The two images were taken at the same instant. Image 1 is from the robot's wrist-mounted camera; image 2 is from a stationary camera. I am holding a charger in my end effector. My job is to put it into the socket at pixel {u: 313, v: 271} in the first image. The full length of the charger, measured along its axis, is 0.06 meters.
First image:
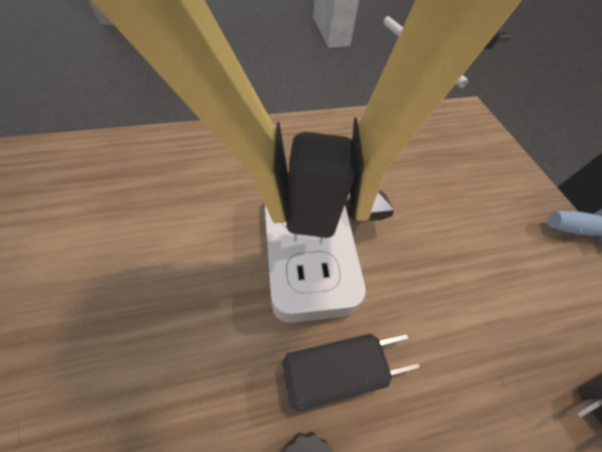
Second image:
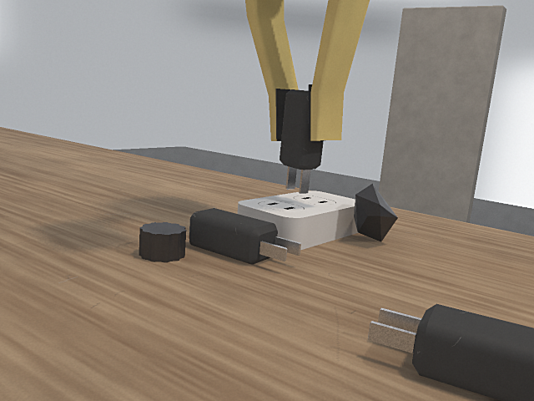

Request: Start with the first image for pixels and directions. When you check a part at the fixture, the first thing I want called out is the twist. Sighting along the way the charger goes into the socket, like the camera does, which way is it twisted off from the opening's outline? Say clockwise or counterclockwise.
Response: clockwise
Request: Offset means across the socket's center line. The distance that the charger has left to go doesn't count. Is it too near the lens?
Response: No
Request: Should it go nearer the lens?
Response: Yes
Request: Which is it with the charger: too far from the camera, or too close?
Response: Too far from the camera, 14 mm.
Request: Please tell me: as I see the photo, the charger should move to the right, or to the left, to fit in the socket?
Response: To the right
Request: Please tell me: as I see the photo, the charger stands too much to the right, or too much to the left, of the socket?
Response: Too much to the left
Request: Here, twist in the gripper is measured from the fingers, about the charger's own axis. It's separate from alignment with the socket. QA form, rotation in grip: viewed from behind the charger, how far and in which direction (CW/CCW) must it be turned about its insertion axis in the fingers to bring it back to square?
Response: 5° CCW
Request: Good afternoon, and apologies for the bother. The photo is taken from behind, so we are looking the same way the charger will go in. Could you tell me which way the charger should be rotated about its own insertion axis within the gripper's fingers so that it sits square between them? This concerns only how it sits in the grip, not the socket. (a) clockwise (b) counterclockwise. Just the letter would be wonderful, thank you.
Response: b
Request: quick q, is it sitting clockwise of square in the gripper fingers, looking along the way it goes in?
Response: yes
